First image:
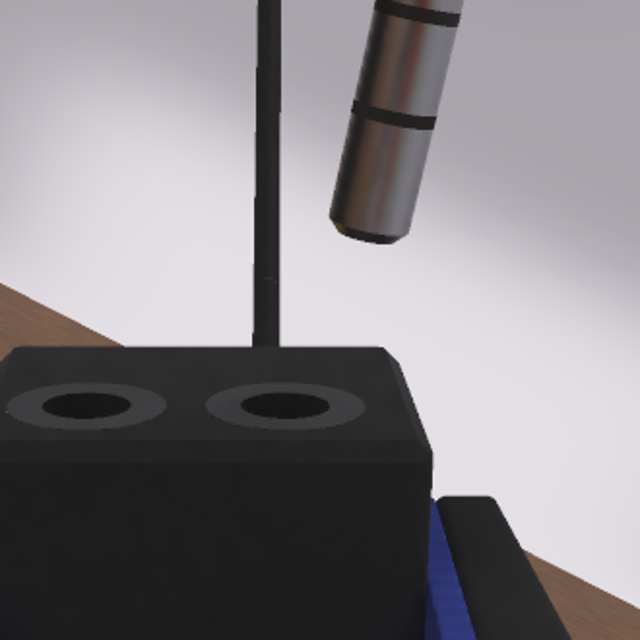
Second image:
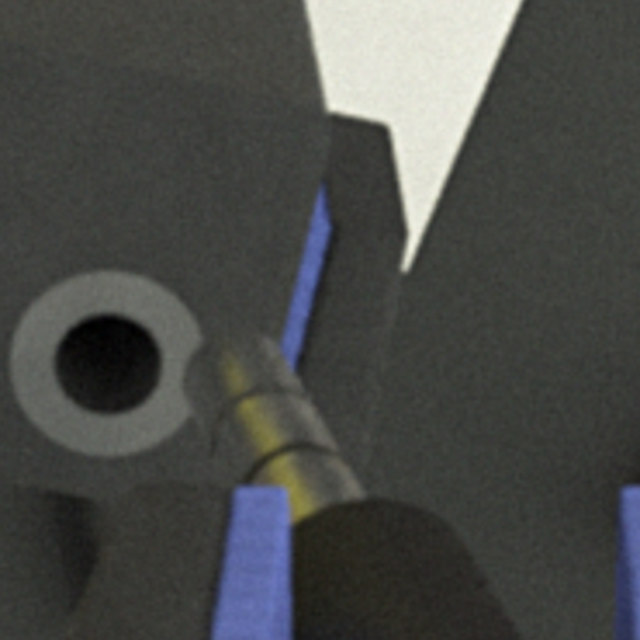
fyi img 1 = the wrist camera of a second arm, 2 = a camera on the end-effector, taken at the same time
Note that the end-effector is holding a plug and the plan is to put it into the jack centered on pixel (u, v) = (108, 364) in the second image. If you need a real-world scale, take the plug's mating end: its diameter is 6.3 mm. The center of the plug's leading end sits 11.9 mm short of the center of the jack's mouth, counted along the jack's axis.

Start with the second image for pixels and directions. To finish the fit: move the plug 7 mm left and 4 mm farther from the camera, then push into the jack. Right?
No. Swing the plug's back end 10° left and 3° closer to the camera, pivoting on its tip. Then make that move, and slide it straight in.
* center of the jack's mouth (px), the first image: (285, 405)
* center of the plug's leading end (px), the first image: (365, 236)
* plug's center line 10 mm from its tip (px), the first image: (395, 106)
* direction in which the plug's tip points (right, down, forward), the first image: [-0.19, 0.91, 0.38]
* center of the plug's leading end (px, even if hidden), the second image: (231, 372)
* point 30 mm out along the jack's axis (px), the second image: (107, 568)
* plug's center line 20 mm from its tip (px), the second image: (311, 524)
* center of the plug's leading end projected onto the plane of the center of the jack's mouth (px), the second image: (225, 301)
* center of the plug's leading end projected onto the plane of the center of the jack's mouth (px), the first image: (360, 385)
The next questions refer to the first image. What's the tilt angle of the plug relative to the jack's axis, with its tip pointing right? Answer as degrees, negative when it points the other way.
-11
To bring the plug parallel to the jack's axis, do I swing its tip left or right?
right
